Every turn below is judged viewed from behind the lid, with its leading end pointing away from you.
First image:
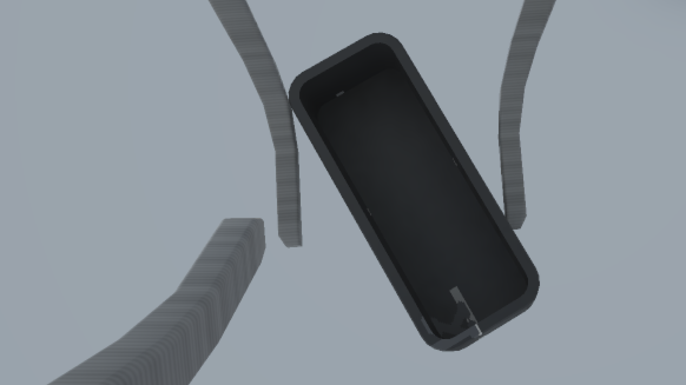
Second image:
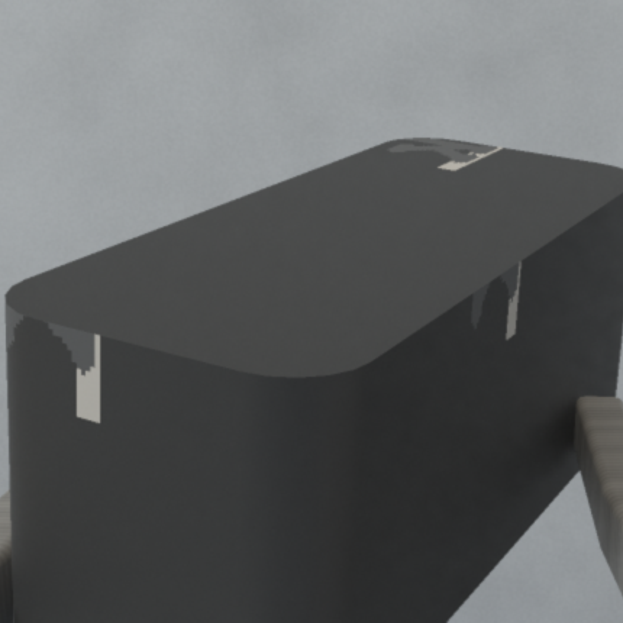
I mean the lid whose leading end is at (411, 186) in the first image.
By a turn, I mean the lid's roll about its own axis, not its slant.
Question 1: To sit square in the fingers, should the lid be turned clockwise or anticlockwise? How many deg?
26 degrees anticlockwise

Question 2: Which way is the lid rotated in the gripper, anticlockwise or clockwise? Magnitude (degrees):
26 degrees clockwise
